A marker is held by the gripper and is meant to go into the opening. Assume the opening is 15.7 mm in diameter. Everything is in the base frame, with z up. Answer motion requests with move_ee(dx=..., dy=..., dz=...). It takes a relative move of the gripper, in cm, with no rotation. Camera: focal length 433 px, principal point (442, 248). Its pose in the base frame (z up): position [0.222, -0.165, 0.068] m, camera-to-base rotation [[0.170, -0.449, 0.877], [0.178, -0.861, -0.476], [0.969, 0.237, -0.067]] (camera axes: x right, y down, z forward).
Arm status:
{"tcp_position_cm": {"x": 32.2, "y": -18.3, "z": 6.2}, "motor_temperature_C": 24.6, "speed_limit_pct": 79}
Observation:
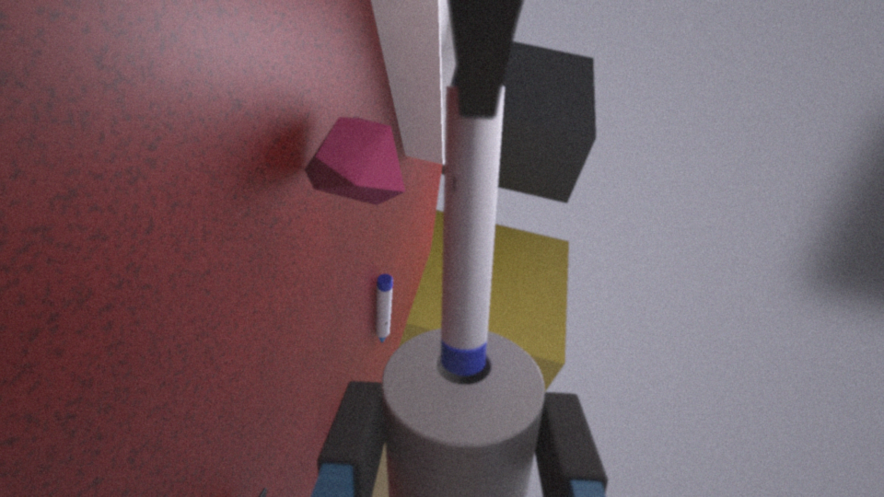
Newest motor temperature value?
24.6 C

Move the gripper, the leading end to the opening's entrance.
move_ee(dx=0.1, dy=-0.1, dz=0.0)
